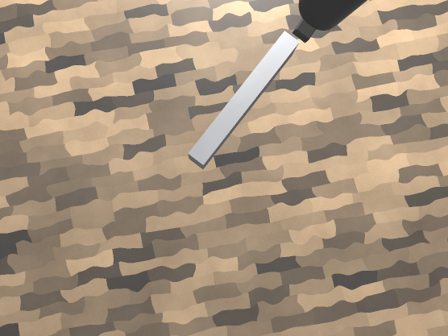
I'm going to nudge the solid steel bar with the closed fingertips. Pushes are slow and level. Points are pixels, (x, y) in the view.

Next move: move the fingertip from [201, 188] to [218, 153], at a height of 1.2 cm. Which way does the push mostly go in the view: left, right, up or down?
up

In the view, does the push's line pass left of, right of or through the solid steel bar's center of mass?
Through it

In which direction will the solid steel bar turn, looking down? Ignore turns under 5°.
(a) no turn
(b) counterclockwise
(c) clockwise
a
